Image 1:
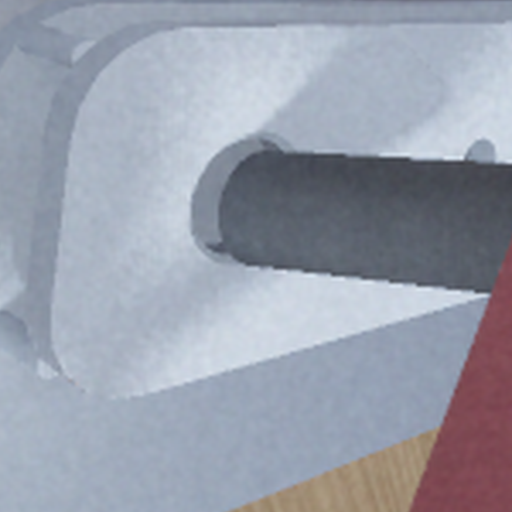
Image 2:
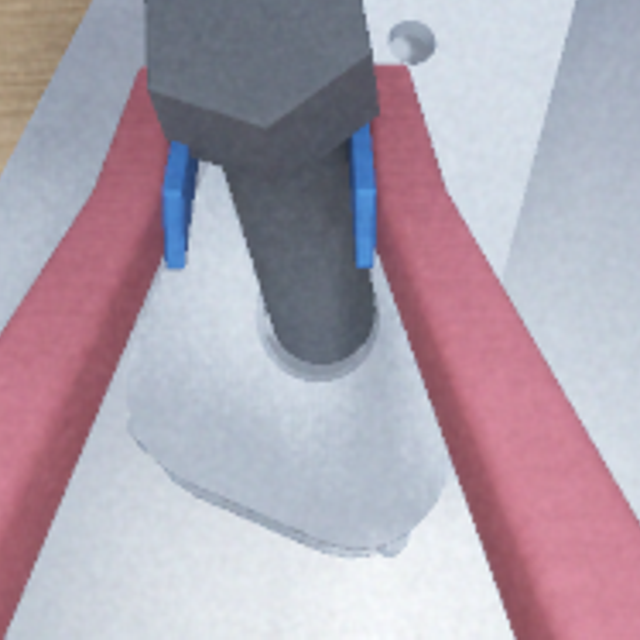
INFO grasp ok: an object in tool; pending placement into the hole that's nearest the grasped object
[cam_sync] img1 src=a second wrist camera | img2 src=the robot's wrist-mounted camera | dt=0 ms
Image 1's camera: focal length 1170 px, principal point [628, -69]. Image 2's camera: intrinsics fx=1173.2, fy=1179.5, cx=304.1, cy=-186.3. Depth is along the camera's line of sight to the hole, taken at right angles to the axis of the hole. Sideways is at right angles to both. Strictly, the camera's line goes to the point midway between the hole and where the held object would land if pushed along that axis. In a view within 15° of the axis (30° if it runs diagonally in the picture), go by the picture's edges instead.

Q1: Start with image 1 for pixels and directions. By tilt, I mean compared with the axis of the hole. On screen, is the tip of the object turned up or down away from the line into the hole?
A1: down
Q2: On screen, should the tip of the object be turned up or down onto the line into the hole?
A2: up
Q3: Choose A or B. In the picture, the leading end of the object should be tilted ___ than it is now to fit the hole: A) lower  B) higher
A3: B
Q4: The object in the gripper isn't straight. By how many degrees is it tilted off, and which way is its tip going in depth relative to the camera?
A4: 3°, tip toward the camera
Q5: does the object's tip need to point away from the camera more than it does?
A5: yes
